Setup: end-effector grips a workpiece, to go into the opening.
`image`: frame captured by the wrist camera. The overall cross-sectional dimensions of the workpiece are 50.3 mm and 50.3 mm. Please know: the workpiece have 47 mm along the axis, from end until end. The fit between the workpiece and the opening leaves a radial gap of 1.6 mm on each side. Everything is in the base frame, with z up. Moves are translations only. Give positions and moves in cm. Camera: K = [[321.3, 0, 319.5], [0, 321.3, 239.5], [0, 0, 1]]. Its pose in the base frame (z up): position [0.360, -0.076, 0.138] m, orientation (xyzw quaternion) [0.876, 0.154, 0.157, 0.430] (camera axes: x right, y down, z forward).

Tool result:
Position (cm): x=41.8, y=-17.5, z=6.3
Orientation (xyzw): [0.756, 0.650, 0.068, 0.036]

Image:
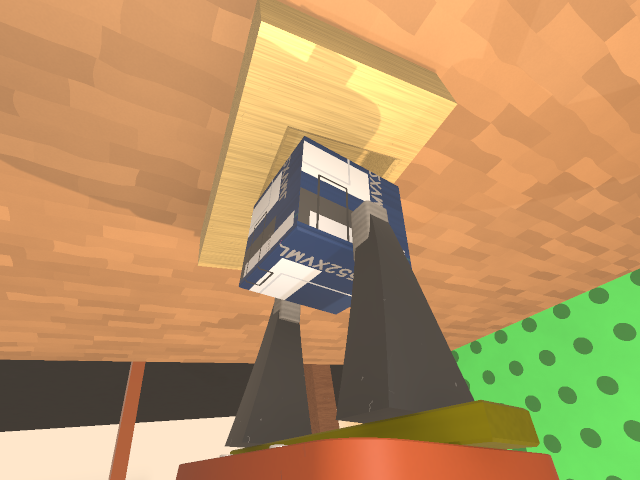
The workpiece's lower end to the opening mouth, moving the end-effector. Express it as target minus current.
x=0.1, y=-0.2, z=-0.6
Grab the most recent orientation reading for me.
[0.756, 0.650, 0.068, 0.036]
